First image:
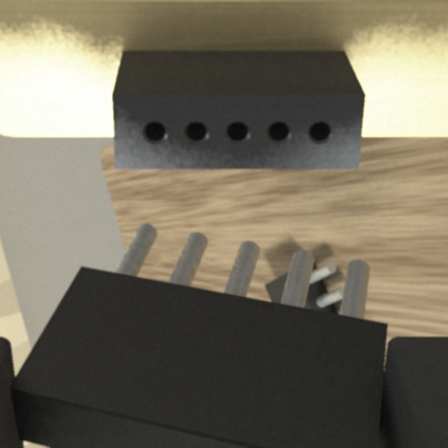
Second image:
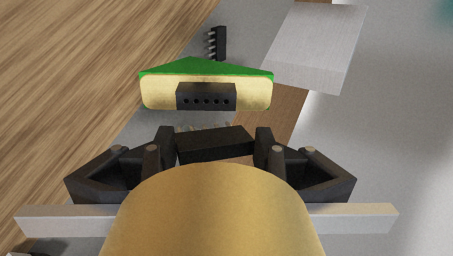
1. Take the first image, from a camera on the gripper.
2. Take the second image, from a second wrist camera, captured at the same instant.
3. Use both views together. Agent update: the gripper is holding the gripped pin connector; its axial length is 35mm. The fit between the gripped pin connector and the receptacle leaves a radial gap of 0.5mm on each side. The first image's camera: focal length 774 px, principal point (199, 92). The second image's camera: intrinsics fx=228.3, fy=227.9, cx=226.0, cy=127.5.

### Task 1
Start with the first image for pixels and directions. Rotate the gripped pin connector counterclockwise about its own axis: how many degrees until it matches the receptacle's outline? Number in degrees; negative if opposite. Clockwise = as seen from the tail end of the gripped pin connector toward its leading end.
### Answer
0

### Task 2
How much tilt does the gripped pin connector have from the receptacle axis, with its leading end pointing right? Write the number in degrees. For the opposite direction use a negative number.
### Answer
16

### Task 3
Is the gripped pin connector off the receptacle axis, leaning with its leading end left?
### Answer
No

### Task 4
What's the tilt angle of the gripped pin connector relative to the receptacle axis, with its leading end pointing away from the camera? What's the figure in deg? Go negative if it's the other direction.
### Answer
-4

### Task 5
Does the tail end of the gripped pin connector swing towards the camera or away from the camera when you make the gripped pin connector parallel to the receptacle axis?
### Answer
Towards

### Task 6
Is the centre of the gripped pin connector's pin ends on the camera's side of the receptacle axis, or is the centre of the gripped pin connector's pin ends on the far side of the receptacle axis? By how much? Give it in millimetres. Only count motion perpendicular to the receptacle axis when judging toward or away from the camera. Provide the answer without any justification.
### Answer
Far side, 0.1 mm
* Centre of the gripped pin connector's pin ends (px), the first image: (249, 249)
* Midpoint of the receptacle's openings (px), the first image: (237, 132)
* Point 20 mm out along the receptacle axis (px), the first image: (243, 186)
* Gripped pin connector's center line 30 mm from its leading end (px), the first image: (194, 415)
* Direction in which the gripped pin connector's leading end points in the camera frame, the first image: [0.27, -0.48, 0.84]
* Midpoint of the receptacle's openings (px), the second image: (206, 101)
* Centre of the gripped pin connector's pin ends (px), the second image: (203, 125)
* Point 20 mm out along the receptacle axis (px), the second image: (205, 113)
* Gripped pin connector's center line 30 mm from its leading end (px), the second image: (216, 148)
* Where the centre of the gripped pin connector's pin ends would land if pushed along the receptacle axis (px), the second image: (206, 101)
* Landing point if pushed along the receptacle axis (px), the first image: (238, 133)
